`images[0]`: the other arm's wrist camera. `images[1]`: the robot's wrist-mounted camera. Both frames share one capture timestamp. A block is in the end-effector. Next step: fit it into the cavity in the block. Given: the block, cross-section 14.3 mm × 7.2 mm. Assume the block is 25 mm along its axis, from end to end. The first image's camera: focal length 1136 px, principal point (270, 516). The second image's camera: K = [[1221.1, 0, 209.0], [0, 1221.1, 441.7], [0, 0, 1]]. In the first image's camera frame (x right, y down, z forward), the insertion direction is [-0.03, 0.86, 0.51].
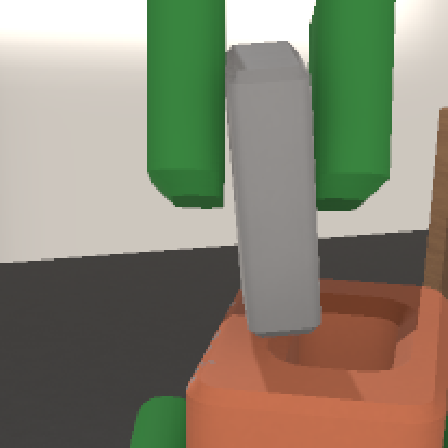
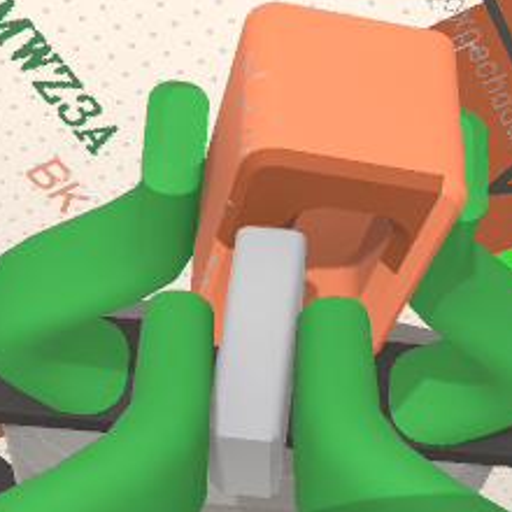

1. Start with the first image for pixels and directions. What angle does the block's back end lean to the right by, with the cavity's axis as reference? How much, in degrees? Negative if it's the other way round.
-5

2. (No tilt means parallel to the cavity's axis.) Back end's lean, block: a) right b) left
b

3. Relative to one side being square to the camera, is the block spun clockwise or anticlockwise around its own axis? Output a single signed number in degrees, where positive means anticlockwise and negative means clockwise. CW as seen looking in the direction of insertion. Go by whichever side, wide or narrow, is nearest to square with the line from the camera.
3

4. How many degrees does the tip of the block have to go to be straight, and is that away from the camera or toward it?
2°, toward the camera

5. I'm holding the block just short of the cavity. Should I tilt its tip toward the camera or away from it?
Toward the camera.

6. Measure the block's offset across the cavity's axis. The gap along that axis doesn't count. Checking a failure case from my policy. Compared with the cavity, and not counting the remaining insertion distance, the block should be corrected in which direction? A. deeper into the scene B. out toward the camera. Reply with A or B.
B

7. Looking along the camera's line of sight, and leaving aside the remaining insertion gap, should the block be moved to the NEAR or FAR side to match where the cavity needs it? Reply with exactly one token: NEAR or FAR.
NEAR

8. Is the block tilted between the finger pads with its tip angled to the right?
yes

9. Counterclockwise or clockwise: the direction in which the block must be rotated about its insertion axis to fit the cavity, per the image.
clockwise
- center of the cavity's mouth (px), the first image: (344, 329)
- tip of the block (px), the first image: (280, 311)
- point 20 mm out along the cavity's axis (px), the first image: (358, 125)
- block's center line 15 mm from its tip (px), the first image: (270, 164)
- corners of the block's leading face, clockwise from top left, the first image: (250, 292), (300, 287), (312, 333), (258, 338)
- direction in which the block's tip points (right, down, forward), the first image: [0.07, 0.84, 0.54]
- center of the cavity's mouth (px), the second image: (329, 272)
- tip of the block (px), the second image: (271, 263)
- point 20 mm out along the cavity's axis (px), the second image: (331, 430)
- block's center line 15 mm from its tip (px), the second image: (255, 382)
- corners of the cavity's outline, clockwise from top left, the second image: (303, 214), (402, 230), (352, 324), (263, 311)
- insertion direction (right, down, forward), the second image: [0.04, -0.87, 0.49]
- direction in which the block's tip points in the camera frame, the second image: [0.14, -0.88, 0.46]
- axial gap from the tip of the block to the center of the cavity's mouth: 0.8 mm
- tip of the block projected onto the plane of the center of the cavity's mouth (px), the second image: (271, 256)
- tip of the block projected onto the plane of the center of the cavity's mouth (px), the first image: (280, 319)

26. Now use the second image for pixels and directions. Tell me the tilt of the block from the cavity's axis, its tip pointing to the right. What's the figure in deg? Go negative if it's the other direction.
6

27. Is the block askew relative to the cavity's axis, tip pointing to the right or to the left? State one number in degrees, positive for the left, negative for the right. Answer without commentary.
-6
